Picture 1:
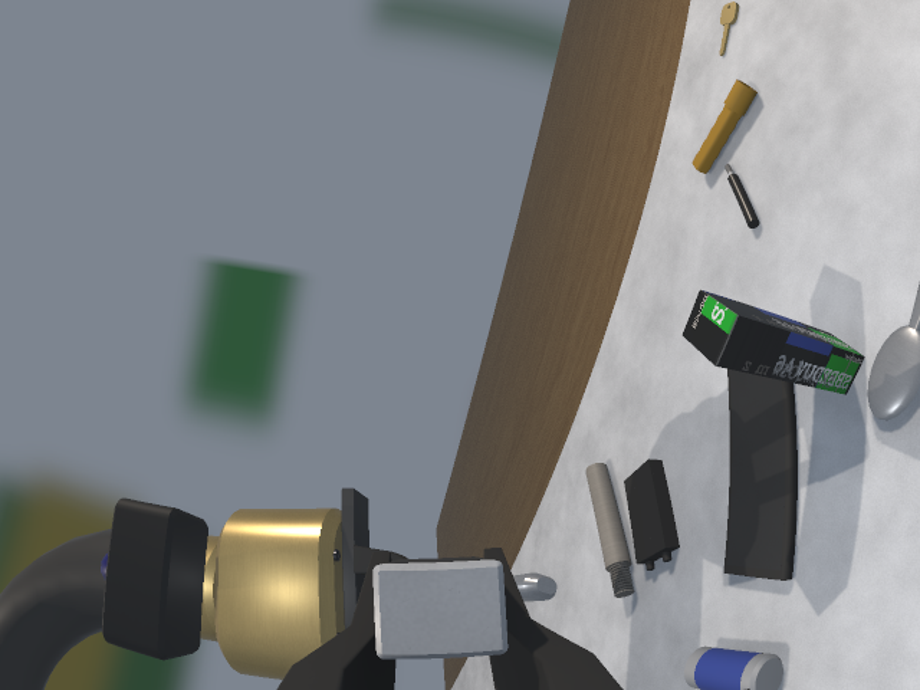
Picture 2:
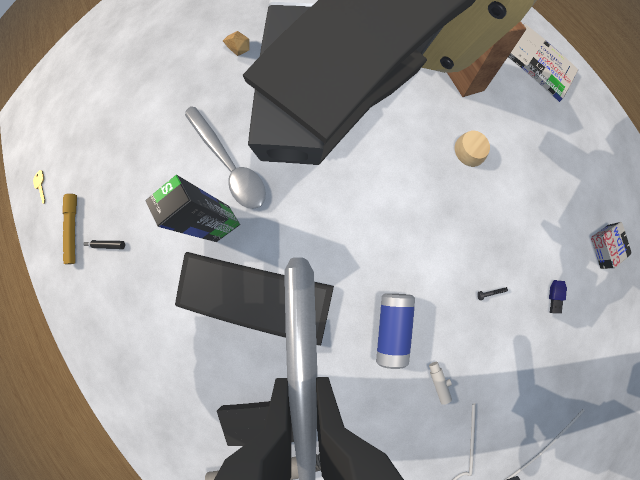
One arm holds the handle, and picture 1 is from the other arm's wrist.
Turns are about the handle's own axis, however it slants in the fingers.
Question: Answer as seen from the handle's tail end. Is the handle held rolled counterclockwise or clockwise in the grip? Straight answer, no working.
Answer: Counterclockwise
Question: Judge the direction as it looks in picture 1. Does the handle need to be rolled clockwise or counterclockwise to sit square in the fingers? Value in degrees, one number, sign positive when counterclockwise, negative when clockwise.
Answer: 22
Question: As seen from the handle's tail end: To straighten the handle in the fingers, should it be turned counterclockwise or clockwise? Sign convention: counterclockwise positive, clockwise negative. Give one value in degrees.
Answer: -22
